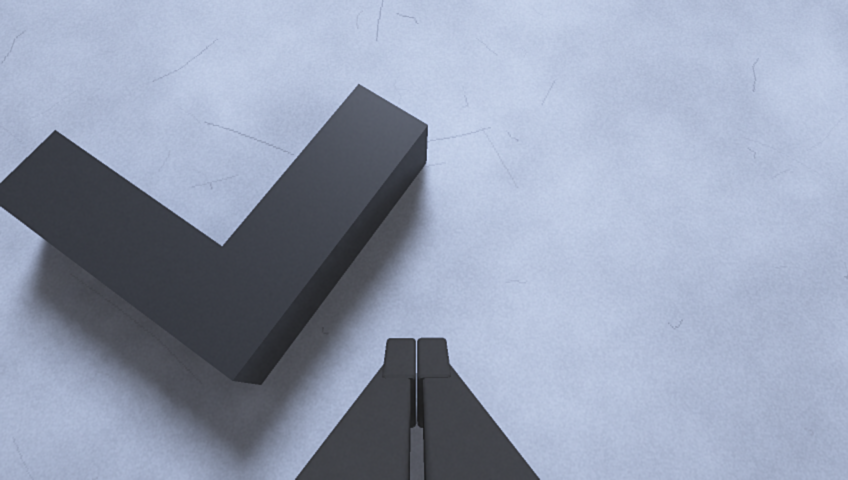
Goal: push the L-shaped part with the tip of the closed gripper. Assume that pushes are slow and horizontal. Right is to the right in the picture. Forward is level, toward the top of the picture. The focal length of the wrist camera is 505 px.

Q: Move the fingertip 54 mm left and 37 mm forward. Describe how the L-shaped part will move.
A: It slides along with almost no turn.

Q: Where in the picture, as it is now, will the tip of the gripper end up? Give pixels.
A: (217, 220)

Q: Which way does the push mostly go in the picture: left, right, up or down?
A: left

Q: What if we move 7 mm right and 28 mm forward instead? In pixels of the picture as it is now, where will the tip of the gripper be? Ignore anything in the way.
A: (441, 253)
